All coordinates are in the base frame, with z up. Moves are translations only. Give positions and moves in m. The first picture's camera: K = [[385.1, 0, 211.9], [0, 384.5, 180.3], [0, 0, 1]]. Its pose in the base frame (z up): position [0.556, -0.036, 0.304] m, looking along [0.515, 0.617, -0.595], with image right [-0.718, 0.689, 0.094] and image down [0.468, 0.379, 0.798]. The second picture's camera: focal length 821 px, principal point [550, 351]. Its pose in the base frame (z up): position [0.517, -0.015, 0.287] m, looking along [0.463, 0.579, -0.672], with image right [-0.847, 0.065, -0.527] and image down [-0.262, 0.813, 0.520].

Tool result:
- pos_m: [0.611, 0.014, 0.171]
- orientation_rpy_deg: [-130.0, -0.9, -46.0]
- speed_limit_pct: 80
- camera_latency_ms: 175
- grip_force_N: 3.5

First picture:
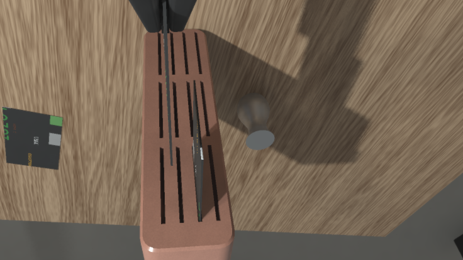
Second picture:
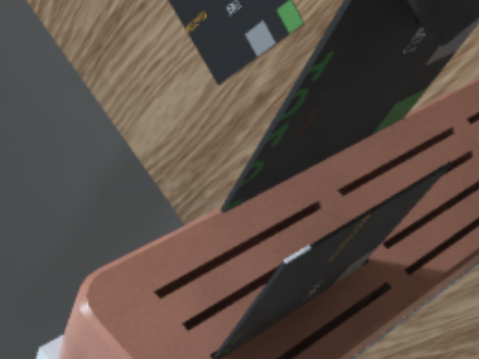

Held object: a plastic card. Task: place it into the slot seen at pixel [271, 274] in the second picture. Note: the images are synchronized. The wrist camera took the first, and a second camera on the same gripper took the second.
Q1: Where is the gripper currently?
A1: [0.611, 0.014, 0.171]
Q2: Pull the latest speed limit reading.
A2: 80%
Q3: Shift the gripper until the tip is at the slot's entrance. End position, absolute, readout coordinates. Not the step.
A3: [0.648, 0.054, 0.165]
